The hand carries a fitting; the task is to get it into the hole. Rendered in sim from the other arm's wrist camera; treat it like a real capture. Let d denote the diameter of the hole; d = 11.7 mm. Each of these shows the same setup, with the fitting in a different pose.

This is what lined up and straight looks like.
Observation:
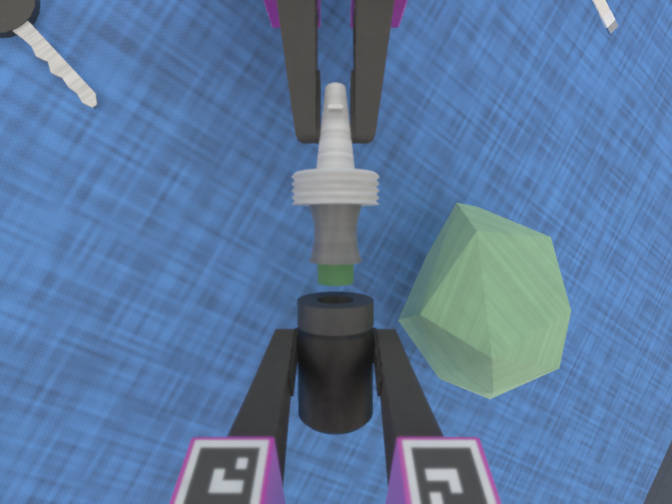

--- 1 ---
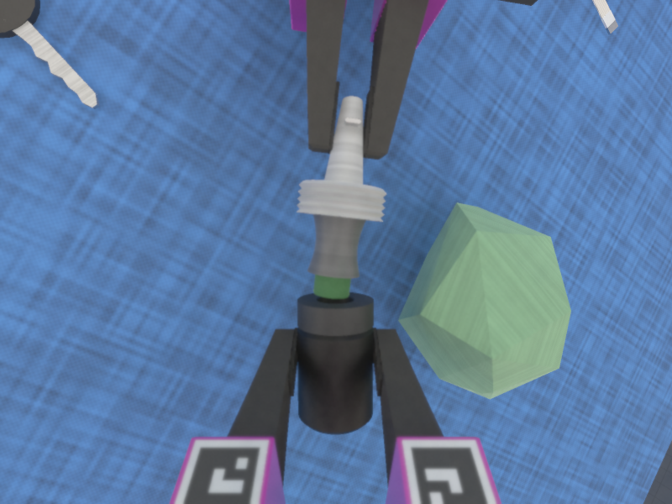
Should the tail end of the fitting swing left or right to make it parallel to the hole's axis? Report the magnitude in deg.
Left, 6.3°

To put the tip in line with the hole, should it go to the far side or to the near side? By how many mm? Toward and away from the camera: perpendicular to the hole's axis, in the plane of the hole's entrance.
Far side, 0.5 mm

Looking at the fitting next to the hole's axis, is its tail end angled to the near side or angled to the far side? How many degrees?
Far side, 0.2°
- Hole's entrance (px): (335, 299)
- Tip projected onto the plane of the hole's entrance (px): (331, 299)
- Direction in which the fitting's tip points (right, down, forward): [-0.11, 0.99, 0.07]

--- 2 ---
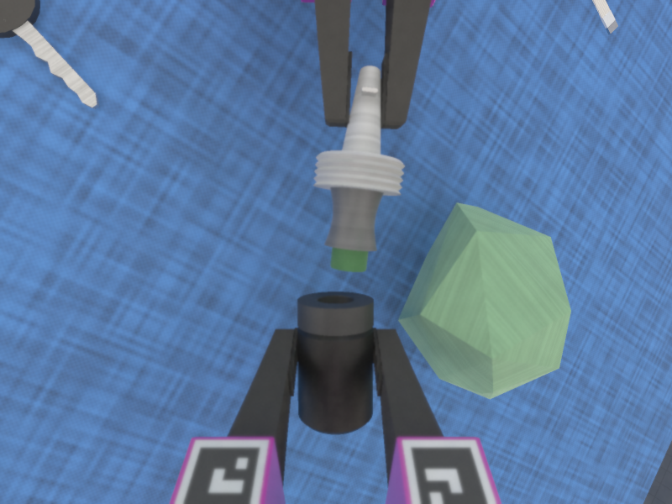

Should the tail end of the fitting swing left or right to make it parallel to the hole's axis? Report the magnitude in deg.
Left, 6.2°

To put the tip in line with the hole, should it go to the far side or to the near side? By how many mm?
Far side, 0.5 mm

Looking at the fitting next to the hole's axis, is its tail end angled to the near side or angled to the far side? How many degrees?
Near side, 0.8°
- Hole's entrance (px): (335, 299)
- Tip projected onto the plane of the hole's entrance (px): (348, 299)
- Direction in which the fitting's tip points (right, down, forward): [-0.11, 0.99, 0.09]

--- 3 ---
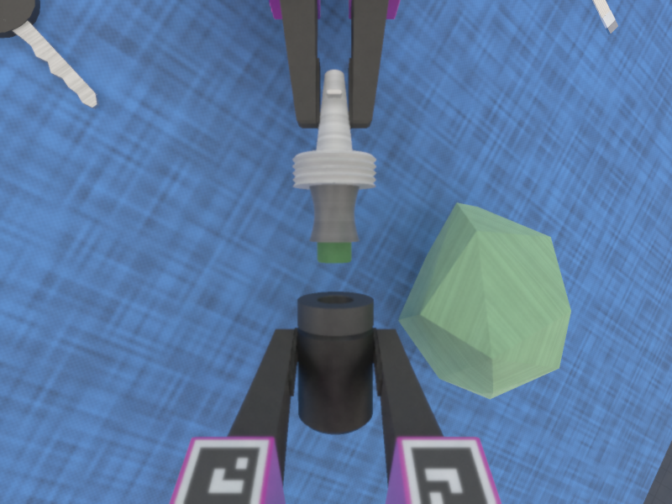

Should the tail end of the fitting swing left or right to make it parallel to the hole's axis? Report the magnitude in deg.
0.0°

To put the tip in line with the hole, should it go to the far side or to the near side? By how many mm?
Near side, 6.0 mm

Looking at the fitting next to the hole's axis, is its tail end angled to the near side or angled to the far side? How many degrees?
0.0°
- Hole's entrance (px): (335, 299)
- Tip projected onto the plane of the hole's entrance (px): (334, 295)
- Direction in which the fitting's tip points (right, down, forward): [0.00, 1.00, 0.07]

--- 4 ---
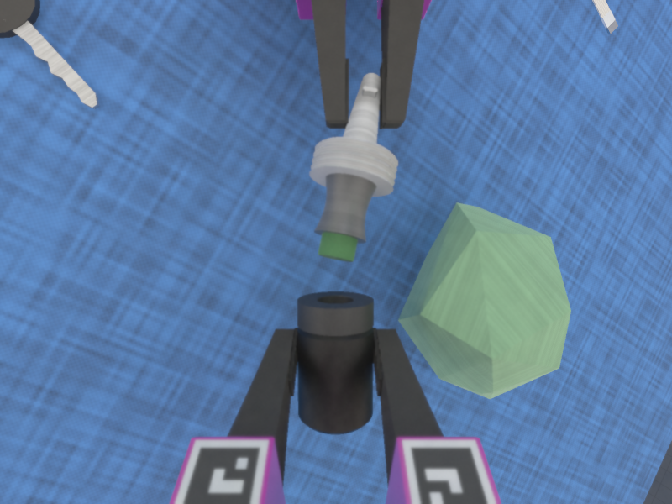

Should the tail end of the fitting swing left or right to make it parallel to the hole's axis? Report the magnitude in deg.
Left, 11.5°

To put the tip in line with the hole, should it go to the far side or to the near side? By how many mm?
Far side, 1.7 mm

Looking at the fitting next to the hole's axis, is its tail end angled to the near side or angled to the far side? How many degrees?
Far side, 11.0°
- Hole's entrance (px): (335, 299)
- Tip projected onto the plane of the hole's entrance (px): (335, 300)
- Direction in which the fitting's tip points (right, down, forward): [-0.20, 0.97, -0.12]

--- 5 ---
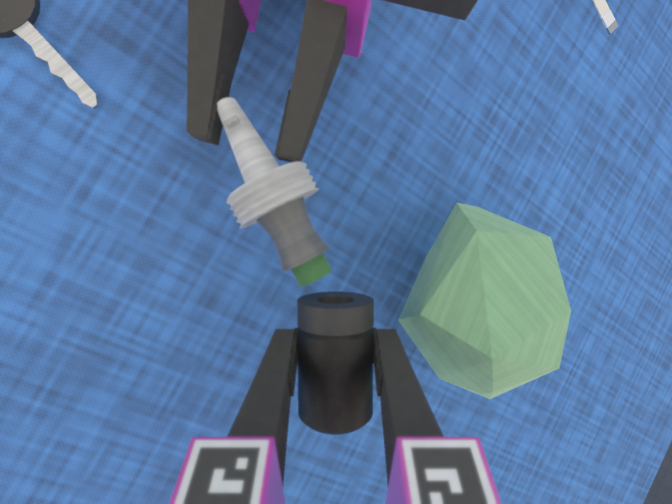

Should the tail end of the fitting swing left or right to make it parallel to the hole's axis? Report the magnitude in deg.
Right, 26.8°

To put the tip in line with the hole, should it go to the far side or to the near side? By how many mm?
0.0 mm

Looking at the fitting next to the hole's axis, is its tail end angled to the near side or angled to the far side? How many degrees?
0.0°
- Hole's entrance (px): (335, 299)
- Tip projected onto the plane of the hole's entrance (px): (316, 299)
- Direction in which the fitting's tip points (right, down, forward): [0.45, 0.89, 0.08]

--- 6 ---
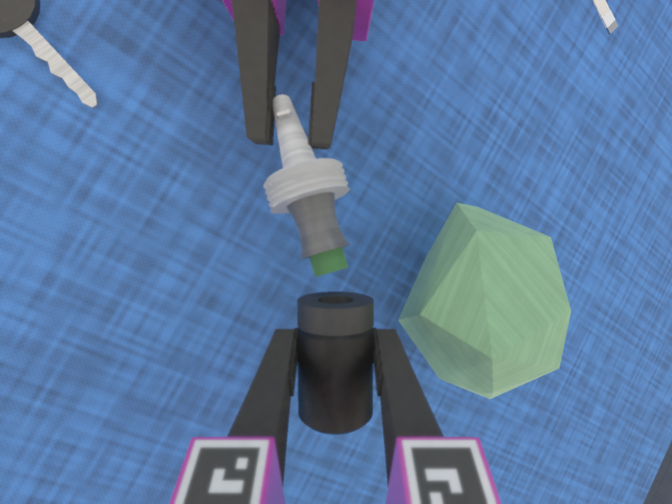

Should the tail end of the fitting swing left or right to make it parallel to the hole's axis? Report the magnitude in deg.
Right, 16.4°

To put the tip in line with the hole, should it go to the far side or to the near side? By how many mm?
Near side, 3.8 mm

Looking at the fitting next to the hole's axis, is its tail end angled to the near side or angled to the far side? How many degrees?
Far side, 7.8°
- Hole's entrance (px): (335, 299)
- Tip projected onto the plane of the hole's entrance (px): (331, 296)
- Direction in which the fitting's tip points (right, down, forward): [0.28, 0.96, -0.06]

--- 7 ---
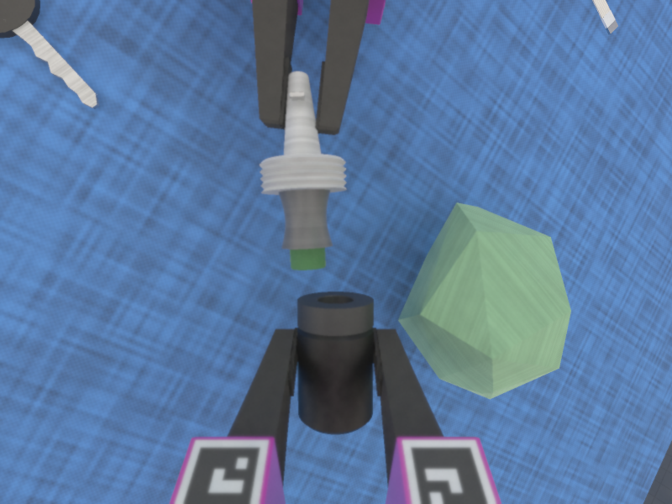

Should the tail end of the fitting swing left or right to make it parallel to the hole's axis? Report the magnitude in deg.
Right, 2.6°

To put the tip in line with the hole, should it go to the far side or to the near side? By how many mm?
Near side, 3.4 mm

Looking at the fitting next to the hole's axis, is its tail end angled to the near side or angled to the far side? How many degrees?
Near side, 0.1°
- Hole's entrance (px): (335, 299)
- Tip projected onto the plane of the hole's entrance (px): (308, 297)
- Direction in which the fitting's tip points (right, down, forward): [0.05, 1.00, 0.07]
